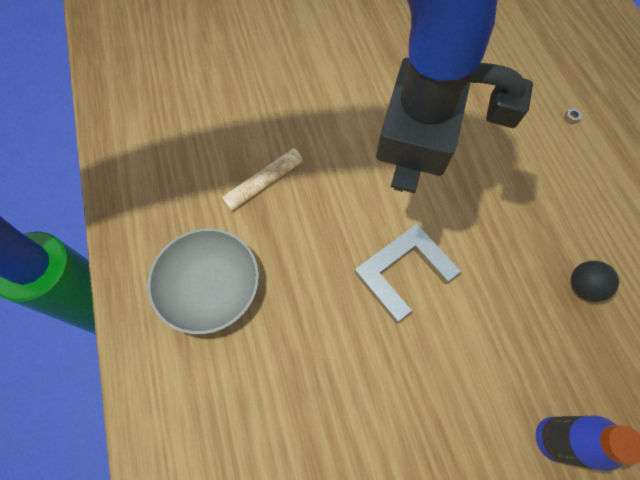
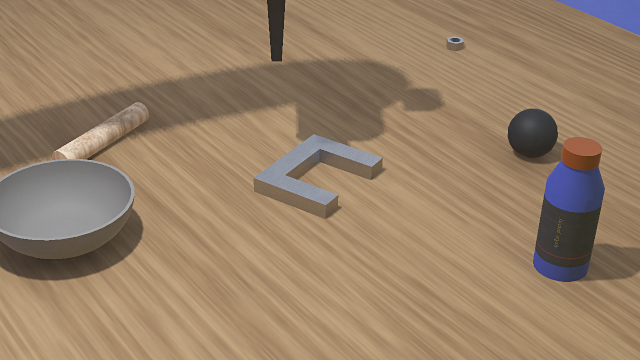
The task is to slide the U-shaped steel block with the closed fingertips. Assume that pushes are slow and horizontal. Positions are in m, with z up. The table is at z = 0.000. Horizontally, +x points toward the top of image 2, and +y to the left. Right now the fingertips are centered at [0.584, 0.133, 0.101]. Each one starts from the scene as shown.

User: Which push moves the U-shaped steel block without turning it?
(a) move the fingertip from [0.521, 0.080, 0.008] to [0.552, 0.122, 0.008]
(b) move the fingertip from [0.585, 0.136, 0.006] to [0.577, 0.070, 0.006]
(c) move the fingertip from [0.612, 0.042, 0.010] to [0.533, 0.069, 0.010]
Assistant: (a)

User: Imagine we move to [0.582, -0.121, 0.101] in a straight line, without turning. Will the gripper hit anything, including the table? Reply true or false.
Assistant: false

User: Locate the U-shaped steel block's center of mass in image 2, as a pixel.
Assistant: [312, 171]

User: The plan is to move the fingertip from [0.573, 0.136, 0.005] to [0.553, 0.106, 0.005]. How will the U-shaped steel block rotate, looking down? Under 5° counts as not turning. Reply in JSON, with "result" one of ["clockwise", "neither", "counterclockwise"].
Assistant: {"result": "clockwise"}

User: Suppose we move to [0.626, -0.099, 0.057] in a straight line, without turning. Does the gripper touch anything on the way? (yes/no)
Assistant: no

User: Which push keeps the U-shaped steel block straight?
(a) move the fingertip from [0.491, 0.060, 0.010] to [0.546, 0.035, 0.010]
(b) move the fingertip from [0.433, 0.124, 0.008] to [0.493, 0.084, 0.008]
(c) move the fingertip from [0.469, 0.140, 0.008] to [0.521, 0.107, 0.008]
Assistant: (c)

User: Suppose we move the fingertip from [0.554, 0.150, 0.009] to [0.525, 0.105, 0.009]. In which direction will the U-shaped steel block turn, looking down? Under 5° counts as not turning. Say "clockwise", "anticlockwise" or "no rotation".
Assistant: anticlockwise

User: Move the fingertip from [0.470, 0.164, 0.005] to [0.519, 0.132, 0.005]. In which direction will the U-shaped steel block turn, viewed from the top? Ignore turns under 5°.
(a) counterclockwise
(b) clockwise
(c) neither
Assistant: b

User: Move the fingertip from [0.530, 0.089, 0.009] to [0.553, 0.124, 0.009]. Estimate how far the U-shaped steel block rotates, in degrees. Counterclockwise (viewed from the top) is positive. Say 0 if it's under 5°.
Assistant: 0
